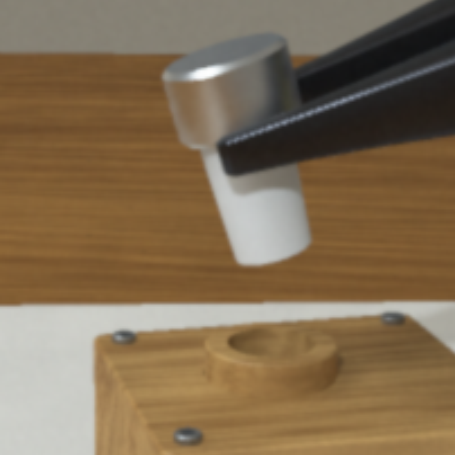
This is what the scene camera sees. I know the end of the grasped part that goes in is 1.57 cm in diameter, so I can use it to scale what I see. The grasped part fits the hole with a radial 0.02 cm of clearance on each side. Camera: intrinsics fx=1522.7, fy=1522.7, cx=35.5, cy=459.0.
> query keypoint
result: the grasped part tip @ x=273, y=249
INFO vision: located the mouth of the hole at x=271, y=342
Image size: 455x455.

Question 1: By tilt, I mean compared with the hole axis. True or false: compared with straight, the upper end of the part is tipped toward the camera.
True
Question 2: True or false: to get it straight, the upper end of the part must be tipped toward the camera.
False
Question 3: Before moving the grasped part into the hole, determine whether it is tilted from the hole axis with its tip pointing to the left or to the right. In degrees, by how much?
Right, 16°
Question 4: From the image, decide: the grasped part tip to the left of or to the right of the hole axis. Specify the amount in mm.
0 mm
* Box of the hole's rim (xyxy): [227, 328, 315, 357]
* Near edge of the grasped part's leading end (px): x=273, y=261
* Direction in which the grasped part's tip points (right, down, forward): [0.30, 0.87, 0.39]
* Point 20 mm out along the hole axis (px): x=276, y=237
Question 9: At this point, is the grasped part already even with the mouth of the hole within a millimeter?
No
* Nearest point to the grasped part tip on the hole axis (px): x=275, y=252
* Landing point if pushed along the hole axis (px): x=269, y=339
